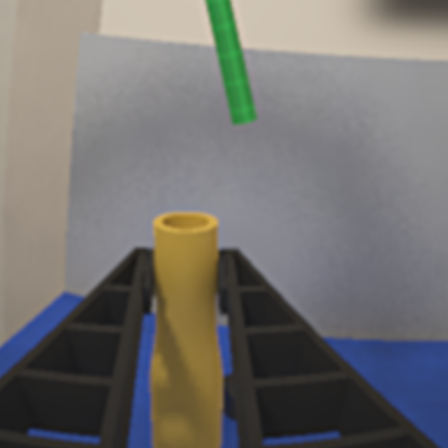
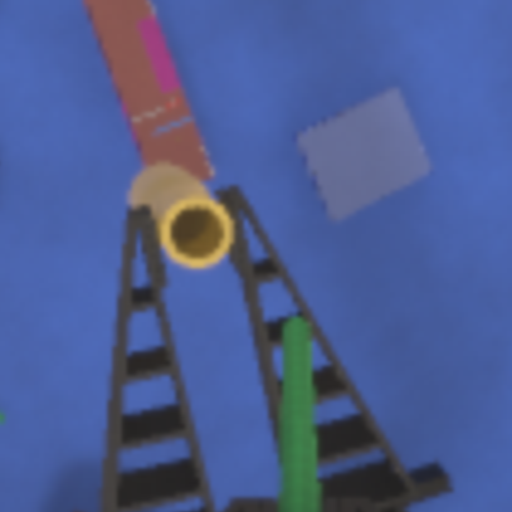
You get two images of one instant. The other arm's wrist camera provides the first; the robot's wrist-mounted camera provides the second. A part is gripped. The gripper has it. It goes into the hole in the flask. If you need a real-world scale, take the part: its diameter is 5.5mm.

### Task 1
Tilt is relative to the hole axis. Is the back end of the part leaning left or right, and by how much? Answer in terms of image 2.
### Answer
Left, 12°
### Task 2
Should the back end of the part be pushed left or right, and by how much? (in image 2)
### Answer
Right, 12°
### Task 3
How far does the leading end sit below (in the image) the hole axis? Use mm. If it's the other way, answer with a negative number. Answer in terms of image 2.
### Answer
17
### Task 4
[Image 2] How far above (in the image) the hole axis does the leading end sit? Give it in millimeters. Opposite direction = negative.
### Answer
-17
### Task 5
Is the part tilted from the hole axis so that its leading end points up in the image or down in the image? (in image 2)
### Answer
up
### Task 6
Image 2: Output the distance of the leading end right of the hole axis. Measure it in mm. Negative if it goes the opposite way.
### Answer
17
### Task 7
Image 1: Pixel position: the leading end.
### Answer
(244, 120)
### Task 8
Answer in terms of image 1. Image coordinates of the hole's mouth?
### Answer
(185, 221)
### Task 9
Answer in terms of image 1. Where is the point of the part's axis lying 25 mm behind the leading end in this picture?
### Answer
(219, 8)
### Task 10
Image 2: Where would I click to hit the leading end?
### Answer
(296, 329)
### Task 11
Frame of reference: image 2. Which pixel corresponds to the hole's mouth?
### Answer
(197, 232)
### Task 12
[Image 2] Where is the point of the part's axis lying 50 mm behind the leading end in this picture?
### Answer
(297, 417)
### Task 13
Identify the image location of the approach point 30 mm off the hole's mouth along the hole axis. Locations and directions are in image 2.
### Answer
(214, 250)
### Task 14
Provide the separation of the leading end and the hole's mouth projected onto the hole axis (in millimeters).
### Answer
30 mm
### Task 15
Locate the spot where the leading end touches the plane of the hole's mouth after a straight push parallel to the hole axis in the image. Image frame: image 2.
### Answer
(270, 303)
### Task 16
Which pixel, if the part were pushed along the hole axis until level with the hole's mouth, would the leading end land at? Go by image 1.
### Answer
(243, 249)
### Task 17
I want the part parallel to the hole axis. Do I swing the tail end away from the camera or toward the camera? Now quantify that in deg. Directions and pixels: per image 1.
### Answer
away, 3°
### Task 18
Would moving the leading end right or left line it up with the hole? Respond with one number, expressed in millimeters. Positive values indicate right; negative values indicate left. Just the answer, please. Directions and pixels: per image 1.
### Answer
-14
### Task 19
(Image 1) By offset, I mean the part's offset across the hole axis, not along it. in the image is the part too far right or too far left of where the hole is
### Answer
too far right
